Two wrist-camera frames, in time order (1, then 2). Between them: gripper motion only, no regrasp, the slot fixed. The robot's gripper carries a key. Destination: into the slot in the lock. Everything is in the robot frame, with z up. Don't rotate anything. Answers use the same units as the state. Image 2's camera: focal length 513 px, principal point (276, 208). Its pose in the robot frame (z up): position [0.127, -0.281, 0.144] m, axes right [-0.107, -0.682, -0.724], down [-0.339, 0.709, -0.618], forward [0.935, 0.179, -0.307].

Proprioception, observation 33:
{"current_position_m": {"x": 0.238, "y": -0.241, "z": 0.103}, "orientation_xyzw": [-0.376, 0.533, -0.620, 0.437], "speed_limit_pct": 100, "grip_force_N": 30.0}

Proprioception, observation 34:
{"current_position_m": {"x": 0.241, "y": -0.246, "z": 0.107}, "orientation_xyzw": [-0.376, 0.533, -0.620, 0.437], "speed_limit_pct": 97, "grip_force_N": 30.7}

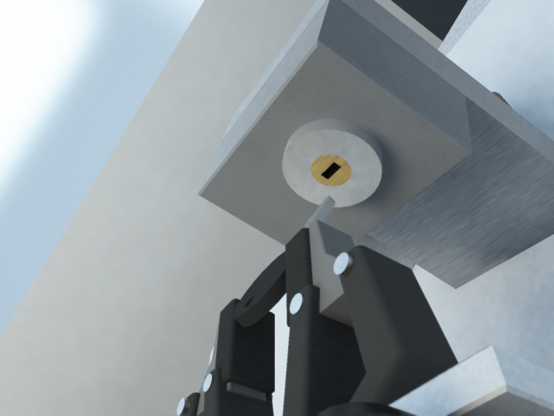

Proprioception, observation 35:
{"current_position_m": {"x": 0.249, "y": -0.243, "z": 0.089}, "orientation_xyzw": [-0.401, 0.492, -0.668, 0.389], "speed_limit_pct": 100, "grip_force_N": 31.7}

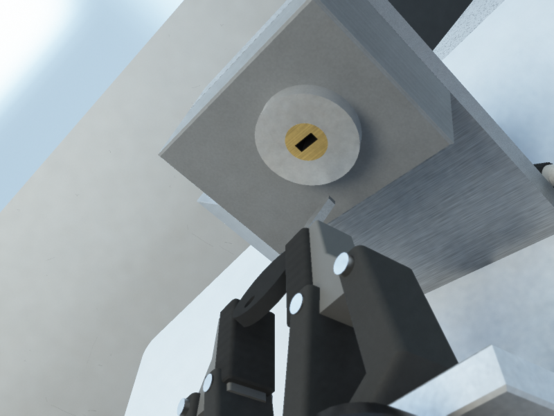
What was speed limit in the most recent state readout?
100%
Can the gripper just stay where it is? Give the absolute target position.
{"x": 0.249, "y": -0.243, "z": 0.089}
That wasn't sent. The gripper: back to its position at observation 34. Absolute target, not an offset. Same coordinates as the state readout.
{"x": 0.241, "y": -0.246, "z": 0.107}
